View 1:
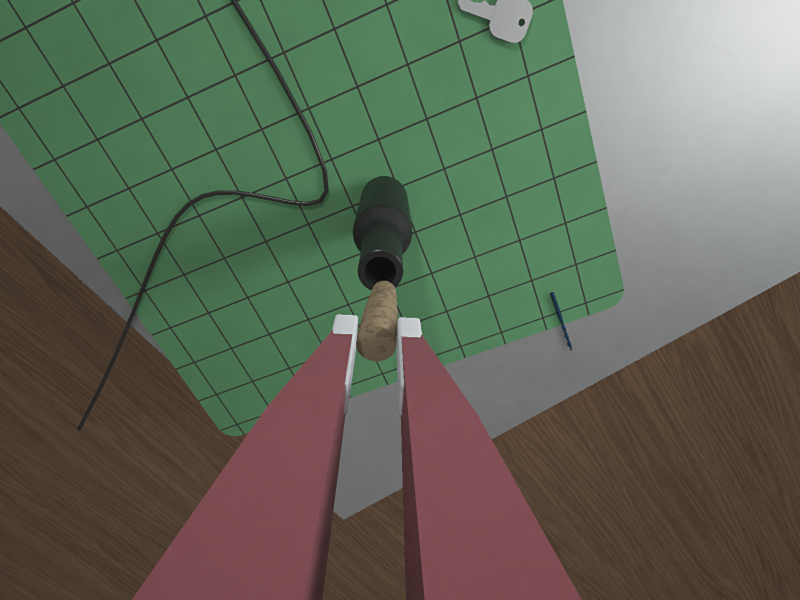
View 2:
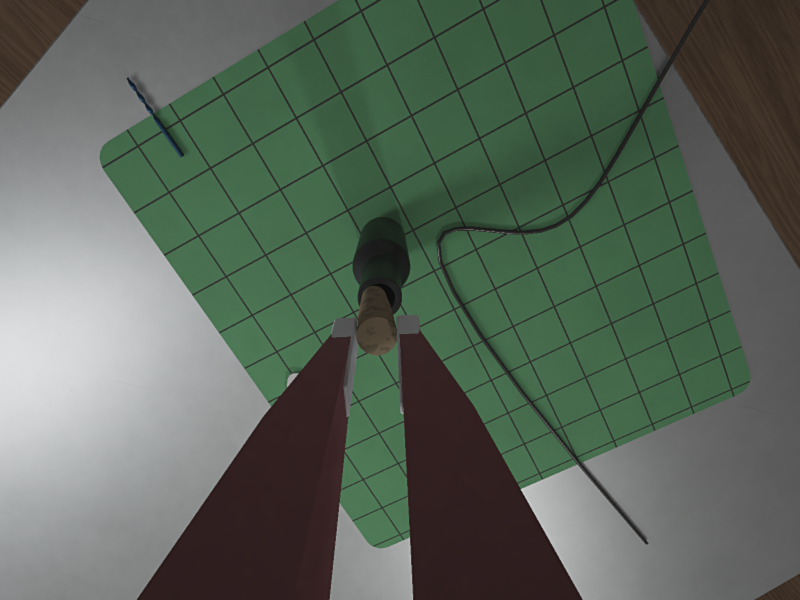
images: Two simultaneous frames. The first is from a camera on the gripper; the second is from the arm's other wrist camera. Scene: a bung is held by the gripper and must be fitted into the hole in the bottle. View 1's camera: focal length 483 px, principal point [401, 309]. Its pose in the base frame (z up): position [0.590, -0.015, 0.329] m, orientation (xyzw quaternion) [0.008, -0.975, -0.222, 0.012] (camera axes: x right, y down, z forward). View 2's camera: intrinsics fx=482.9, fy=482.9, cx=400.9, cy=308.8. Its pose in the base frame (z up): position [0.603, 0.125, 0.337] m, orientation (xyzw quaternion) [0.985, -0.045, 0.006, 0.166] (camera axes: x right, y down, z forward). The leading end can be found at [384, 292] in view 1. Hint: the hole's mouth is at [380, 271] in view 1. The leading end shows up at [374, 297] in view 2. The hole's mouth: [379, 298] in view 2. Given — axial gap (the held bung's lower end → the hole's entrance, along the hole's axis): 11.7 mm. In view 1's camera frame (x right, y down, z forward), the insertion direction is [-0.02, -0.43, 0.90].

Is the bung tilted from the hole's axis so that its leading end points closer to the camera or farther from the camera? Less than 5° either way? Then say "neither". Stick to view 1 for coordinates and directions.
neither

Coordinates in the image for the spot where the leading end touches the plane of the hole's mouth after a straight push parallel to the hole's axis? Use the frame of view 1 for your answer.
[384, 281]

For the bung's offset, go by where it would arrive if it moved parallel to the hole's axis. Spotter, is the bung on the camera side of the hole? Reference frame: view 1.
No

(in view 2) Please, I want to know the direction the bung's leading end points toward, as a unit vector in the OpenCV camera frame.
[-0.08, -0.32, 0.94]

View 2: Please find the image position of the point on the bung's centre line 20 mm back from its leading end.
[375, 313]

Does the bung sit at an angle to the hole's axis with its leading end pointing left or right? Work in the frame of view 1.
Right

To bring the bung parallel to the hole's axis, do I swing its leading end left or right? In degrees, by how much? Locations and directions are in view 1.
3° left

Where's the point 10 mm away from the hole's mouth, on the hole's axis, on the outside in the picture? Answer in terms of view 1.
[380, 280]

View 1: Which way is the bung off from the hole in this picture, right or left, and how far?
Right, 1.8 mm

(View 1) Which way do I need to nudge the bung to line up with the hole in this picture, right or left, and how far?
Left, 1.8 mm

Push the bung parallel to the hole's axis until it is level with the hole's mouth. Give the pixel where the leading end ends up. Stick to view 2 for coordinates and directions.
[374, 289]

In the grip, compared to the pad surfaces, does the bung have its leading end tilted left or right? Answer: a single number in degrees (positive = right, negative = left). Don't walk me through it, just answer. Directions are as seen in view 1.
+3

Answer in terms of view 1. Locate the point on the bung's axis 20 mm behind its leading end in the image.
[380, 313]

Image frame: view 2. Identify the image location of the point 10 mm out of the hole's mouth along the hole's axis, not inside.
[379, 305]

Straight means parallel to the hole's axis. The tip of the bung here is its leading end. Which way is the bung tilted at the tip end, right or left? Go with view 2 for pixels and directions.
Left

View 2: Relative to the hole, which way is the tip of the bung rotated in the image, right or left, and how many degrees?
Left, 3 degrees
